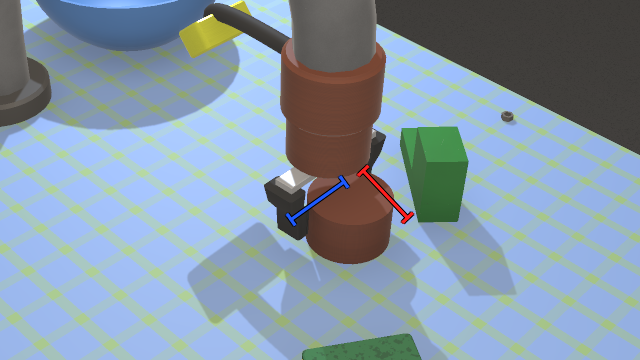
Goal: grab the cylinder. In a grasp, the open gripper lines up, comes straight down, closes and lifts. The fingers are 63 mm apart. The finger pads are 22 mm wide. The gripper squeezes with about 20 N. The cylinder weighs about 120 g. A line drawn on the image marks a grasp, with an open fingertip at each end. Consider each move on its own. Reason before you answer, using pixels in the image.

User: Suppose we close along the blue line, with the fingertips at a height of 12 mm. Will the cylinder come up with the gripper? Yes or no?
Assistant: Open fingertips: (291, 219) and (344, 181)
Way in: clear.
The fingers overlap it by 27 mm from their tips.
They meet a corner or a slope.
That's too steep for friction to hold.
Answer: No

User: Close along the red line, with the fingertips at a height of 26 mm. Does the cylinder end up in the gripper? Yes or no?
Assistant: Open fingertips: (363, 170) and (407, 217)
Way in: clear.
The fingers overlap it by 13 mm from their tips.
They meet a corner or a slope.
That's too steep for friction to hold.
Answer: No
